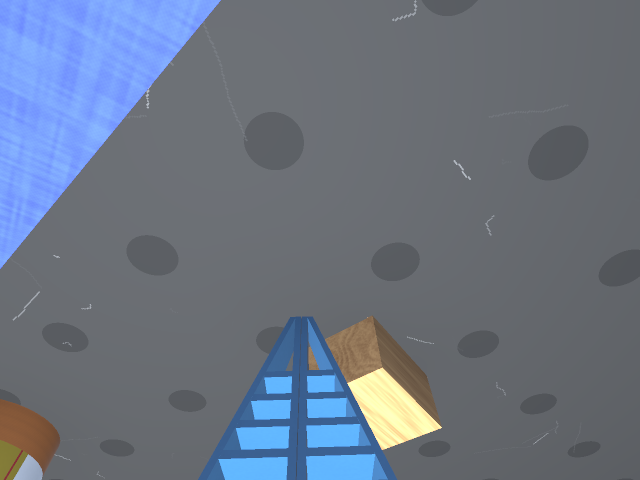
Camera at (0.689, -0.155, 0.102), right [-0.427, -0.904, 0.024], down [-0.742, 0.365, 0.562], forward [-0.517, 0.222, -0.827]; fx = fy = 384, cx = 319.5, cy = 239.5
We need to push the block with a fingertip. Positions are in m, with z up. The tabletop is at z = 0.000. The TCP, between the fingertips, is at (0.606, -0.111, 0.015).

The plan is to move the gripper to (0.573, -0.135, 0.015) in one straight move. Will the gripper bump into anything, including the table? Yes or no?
Yes

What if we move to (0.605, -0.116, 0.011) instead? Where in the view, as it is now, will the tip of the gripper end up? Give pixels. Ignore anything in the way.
(316, 315)
